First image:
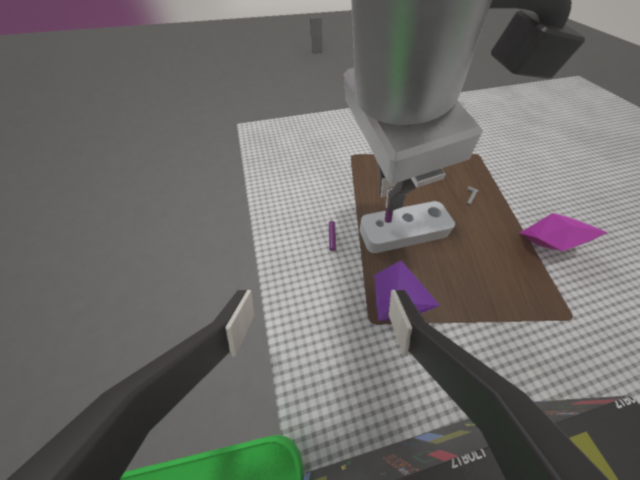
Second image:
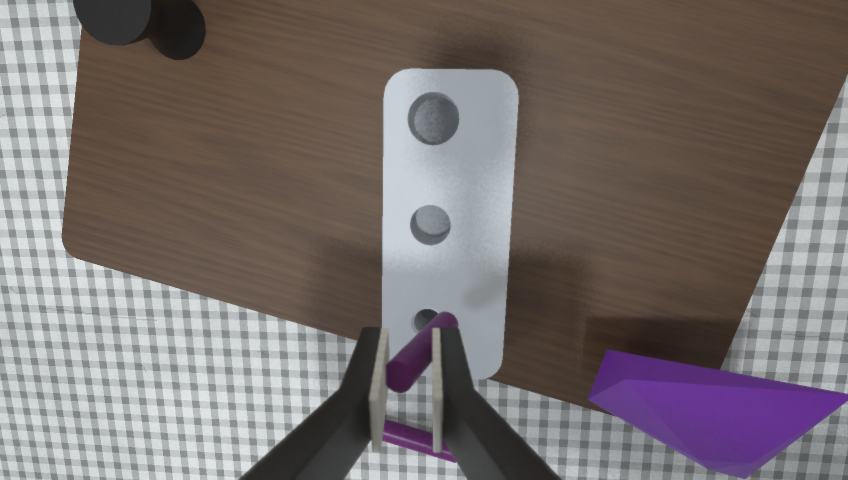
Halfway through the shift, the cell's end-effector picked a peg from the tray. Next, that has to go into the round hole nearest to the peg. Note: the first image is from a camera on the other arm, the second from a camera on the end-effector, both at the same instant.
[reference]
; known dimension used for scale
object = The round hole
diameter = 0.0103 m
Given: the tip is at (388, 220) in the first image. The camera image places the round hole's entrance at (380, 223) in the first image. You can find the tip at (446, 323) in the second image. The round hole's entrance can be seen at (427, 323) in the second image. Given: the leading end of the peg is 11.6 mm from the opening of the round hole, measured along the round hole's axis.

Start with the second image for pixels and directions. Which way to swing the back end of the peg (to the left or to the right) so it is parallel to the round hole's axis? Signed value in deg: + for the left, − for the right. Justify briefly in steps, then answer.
Tip at (446, 323)
30 mm back along its center line: (413, 359)
If it were straight, that would be at (439, 363)
The difference has a component of 25.7 px to the left
At about 3.59 px/mm, that's 25.7 / 3.59 = 7.2 mm
Its back end leans asin(7.2 / 30) = 14° that way, so its tip points to the right
So: -14
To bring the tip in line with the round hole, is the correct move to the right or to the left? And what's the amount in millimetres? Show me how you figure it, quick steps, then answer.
Tip at (446, 323), round hole at (427, 323)
Gap along the axis ≈ 11.6 mm
Pushed straight in, it lands at (448, 312)
Its miss has a component of 17.6 px to the right
Scale that way ≈ 2.74 px/mm
Offset = 17.6 / 2.74 = 6.4 mm
So: 6.4 mm left
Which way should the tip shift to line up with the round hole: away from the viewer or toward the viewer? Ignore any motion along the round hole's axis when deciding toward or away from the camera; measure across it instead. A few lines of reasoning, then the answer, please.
The second image: tip at (446, 323), round hole at (427, 323)
The first image: tip at (388, 220), round hole at (380, 223)
Let g be the gap along the axis, d the offset away from the second image's camera, and s the offset to the right in the second image
s ≈ 6.4 mm
In the second image it looks -1.5 mm out along the axis: 0.37 g + 0.93 d - 0.05 s = -1.5
In the first image it looks 4.7 mm out along the axis: 0.65 g - 0.29 d - 0.7 s = 4.7
Solving: g = 11.5 mm, d = -5.8 mm
So: Away
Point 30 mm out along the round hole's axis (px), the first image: (385, 206)
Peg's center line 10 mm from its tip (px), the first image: (389, 213)
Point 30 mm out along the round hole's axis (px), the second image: (417, 358)
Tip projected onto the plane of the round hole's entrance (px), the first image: (386, 227)
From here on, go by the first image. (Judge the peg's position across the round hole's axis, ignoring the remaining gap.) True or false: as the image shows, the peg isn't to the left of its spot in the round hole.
True
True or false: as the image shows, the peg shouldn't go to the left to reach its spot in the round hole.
False
